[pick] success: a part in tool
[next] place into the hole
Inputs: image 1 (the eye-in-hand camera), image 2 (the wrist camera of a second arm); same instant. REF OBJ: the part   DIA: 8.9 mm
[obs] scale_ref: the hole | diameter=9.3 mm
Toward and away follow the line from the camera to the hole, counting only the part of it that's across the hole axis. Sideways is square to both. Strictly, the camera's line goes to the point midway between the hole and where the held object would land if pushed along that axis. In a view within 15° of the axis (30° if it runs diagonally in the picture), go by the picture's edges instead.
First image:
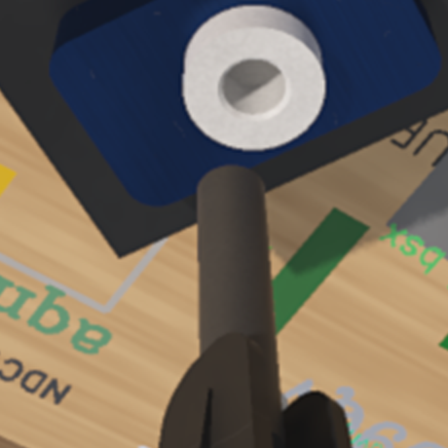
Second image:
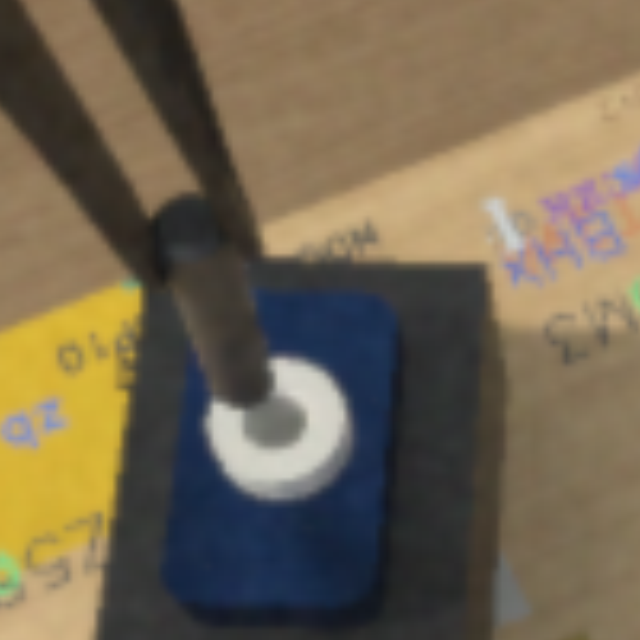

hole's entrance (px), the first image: [254, 89]

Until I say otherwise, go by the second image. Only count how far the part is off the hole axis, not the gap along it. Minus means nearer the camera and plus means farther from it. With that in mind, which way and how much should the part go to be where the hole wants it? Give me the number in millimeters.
+3.8 mm

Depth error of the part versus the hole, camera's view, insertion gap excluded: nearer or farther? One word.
nearer

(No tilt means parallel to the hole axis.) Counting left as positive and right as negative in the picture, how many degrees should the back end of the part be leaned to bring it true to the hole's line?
3.7°

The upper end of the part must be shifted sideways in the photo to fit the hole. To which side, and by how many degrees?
Left, 3.7°
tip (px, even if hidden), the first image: [230, 186]
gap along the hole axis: 21.5 mm
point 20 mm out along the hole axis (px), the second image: [247, 361]

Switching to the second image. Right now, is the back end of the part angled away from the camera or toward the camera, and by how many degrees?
Toward the camera, 3.6 degrees

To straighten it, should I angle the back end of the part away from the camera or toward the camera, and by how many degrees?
Away from the camera, 3.6 degrees
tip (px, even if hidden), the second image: [243, 383]
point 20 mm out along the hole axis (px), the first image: [258, 166]
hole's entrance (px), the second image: [276, 419]
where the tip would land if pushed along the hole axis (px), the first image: [229, 102]
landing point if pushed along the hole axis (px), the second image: [275, 445]
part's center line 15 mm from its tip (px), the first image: [234, 265]
